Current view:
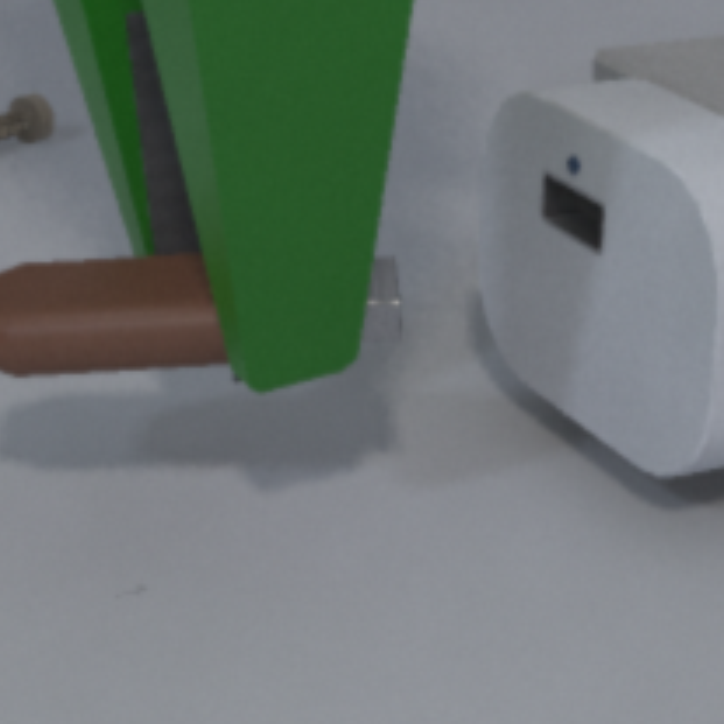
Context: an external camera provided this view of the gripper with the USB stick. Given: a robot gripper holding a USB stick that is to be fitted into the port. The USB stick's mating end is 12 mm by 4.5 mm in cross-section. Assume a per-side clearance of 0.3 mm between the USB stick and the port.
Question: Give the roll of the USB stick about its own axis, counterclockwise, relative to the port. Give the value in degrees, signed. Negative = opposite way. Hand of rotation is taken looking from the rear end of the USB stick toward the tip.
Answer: -1

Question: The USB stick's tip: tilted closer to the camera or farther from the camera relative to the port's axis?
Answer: Closer

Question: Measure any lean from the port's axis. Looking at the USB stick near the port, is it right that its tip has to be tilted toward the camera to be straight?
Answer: No

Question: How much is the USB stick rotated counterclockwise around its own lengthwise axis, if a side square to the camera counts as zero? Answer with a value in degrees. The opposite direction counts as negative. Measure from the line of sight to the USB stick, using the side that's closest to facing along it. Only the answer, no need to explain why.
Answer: -23

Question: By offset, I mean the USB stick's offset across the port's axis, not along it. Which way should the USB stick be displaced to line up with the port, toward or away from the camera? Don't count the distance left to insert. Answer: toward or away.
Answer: away

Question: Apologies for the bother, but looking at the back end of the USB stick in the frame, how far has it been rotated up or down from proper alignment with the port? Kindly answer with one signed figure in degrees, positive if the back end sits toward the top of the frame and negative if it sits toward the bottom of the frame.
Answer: +5°

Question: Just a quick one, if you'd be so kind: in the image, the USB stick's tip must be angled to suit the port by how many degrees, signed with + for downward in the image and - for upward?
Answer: -5°

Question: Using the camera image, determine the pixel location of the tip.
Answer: x=398, y=297

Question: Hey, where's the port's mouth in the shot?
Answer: x=572, y=212

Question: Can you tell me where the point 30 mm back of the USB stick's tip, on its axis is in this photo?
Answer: x=103, y=314

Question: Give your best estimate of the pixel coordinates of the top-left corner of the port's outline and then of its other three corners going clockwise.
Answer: x=544, y=173, x=603, y=207, x=600, y=252, x=542, y=216

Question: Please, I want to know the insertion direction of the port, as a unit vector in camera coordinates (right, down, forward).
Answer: [0.89, -0.16, 0.43]

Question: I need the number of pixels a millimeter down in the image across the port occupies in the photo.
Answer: 9.3

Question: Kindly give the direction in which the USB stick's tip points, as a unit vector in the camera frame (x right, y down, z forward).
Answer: [1.00, -0.06, 0.05]

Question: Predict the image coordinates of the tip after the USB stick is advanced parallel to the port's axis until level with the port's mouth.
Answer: x=599, y=266
